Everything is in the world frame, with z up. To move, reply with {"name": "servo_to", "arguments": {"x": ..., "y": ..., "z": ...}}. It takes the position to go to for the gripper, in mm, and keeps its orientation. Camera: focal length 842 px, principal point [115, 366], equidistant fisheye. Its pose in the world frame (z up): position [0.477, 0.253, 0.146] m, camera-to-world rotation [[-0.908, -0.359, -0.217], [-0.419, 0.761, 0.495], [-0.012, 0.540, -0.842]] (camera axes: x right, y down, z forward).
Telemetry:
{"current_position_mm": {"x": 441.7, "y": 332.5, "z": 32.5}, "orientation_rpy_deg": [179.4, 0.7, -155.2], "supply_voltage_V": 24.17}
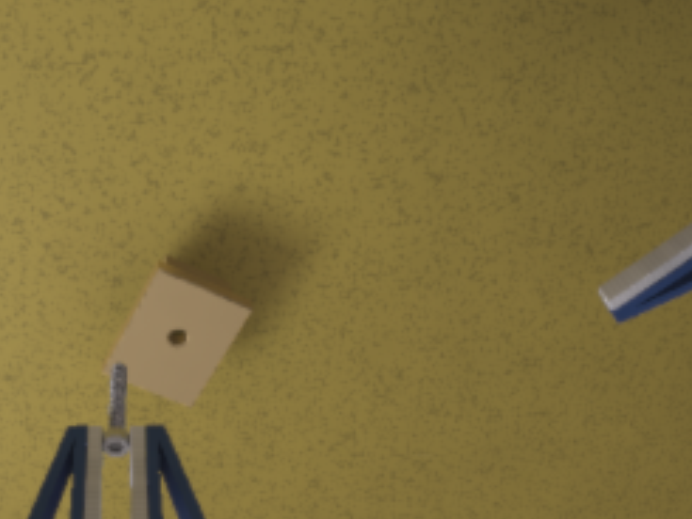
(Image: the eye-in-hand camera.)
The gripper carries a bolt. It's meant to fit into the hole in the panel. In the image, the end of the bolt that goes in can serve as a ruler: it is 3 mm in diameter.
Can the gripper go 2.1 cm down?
{"name": "servo_to", "arguments": {"x": 441.7, "y": 332.5, "z": 11.5}}
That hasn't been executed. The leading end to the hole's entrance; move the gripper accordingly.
{"name": "servo_to", "arguments": {"x": 422.8, "y": 341.3, "z": -5.5}}
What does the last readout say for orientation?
[179.4, 0.7, -155.2]
